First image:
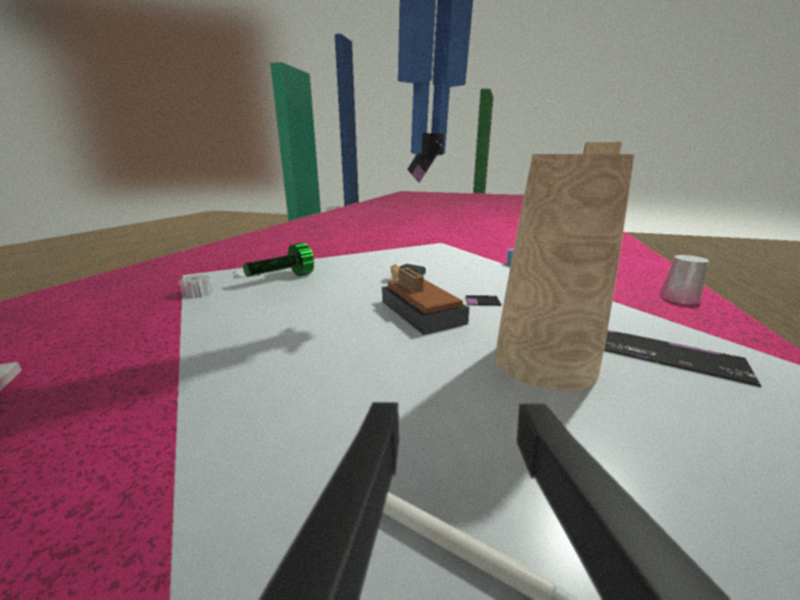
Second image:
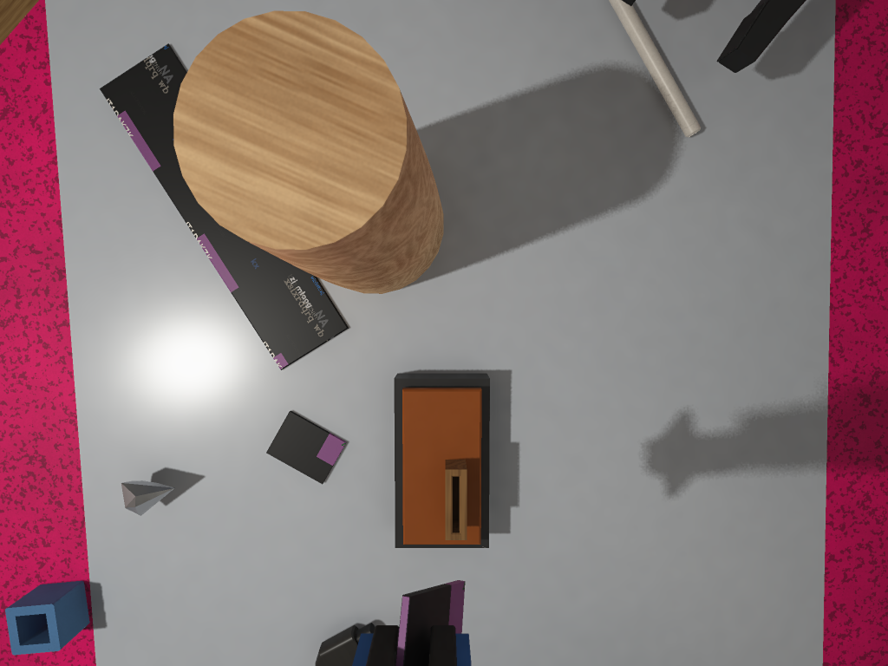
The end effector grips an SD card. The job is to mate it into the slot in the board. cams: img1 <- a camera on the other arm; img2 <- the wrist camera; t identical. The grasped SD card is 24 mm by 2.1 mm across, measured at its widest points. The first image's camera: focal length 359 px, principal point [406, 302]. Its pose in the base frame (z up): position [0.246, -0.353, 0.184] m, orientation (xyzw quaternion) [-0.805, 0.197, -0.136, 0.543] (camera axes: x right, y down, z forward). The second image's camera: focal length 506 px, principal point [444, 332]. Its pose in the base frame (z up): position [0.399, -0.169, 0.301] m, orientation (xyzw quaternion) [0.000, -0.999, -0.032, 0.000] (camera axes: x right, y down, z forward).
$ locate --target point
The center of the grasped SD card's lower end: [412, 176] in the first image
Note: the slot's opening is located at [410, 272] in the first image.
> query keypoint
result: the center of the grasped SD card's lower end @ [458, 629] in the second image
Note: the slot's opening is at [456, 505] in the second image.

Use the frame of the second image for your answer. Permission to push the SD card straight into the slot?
No. Tilt the SD card's tail end 24° right and 25° farther from the camera, pivoting on its leading end. Move the SD card 1.3 mm right. Then guide it straight in.
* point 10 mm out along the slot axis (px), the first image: [410, 261]
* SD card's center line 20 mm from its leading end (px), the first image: [426, 154]
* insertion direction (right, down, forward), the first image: [-0.01, 0.93, 0.37]
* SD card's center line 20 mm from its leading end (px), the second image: [425, 645]
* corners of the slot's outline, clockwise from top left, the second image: [452, 476], [459, 476], [459, 533], [452, 533]
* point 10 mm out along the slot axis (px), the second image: [456, 515]
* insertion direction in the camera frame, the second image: [0.00, -0.06, 1.00]
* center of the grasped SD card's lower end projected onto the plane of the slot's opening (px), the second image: [453, 506]
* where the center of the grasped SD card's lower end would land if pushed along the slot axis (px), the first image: [411, 272]
